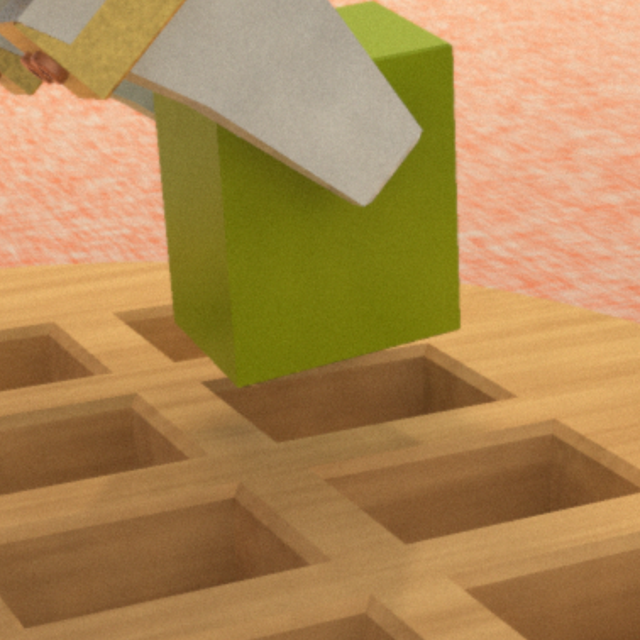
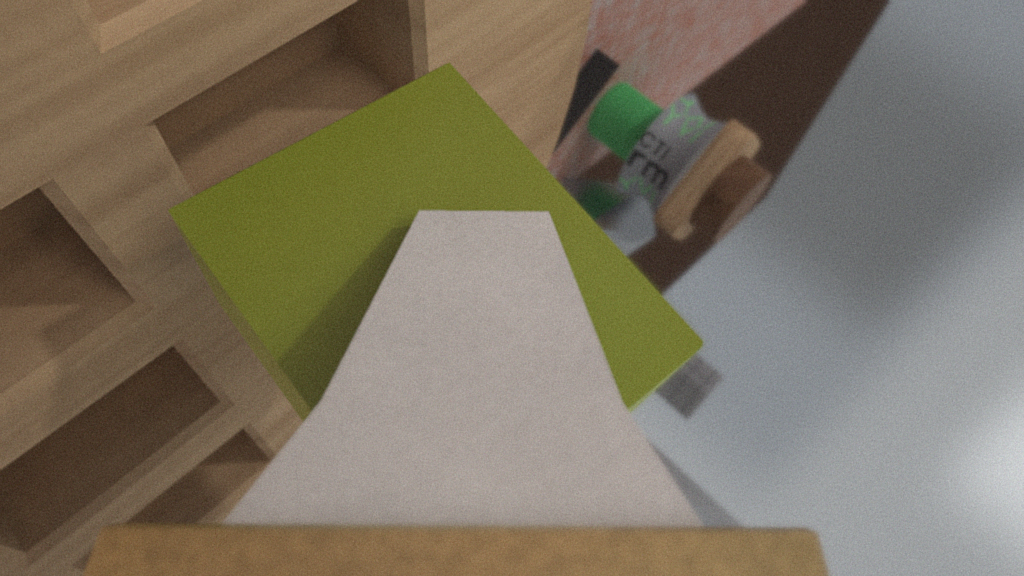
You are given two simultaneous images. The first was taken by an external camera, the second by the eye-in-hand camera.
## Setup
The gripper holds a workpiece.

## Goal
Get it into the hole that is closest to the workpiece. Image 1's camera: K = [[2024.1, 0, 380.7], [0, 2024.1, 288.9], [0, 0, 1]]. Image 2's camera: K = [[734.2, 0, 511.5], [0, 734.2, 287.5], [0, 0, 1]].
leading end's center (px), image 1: [316, 327]
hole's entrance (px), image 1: [357, 389]
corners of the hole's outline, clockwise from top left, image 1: [212, 383], [423, 346], [505, 395], [282, 437]
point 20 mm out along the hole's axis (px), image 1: [356, 280]
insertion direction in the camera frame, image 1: [0.00, 0.95, 0.30]
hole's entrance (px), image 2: [316, 120]
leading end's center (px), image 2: [327, 187]
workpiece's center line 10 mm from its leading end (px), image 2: [367, 237]
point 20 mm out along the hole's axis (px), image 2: [401, 197]
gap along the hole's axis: 12.3 mm
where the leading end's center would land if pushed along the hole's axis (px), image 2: [276, 139]
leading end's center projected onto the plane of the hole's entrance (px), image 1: [317, 393]

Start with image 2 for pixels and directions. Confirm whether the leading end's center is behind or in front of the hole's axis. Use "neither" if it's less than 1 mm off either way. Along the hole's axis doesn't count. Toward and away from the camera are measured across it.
in front

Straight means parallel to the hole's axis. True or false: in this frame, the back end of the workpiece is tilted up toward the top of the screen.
False

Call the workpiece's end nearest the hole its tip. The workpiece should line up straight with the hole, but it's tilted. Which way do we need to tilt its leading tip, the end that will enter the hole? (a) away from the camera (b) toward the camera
a

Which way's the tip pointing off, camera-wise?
Toward the camera.

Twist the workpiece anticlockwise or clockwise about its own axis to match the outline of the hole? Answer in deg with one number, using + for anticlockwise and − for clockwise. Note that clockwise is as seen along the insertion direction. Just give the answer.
1

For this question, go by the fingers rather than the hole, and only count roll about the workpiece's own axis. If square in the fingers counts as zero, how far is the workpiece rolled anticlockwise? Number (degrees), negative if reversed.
5

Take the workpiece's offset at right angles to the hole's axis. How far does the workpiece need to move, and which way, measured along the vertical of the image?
6.3 mm toward the top

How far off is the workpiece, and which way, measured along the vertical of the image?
6.3 mm toward the bottom
